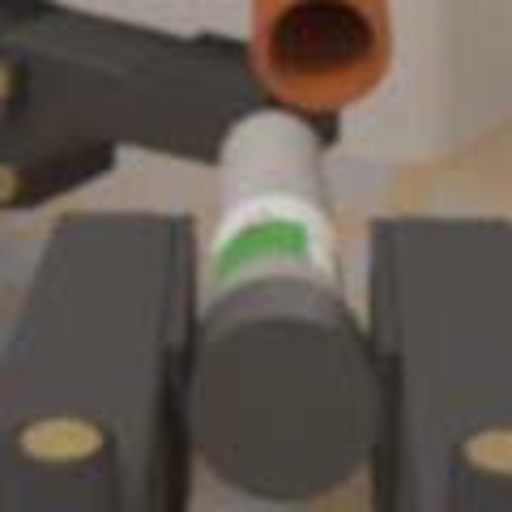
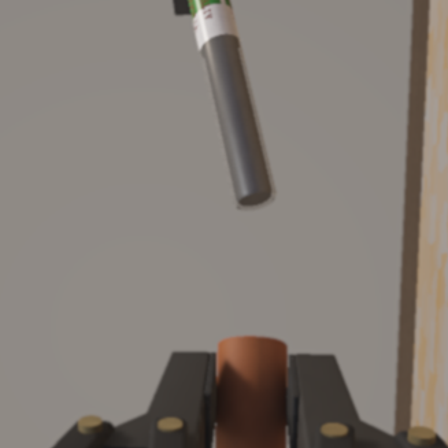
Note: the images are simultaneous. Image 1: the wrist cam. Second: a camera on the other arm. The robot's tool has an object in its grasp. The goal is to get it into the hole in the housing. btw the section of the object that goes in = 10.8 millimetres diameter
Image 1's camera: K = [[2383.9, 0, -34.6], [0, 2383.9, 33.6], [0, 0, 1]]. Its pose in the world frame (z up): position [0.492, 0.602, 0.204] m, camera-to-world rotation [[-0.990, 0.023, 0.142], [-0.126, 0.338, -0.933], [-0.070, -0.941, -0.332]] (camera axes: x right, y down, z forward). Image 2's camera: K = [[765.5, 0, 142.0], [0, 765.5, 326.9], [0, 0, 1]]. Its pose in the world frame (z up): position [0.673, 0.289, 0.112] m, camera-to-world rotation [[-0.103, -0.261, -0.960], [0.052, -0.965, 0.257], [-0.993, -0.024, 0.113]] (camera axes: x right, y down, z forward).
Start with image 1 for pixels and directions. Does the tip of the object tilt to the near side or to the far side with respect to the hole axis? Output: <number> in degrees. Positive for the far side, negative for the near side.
12

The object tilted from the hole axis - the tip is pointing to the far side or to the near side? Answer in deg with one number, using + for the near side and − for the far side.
-12
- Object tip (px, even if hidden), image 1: (272, 162)
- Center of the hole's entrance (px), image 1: (321, 46)
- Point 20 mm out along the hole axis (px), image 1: (323, 108)
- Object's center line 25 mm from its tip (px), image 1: (274, 209)
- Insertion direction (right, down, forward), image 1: [0.13, -0.34, 0.93]
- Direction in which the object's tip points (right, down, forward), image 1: [0.12, -0.13, 0.98]
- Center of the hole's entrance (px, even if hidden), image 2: (252, 344)
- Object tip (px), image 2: (255, 201)
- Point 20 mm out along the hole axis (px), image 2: (253, 266)
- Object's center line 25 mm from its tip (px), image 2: (235, 114)
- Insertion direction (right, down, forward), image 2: [-0.05, 0.96, -0.26]
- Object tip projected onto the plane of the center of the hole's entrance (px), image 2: (253, 338)
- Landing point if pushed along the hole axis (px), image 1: (274, 48)
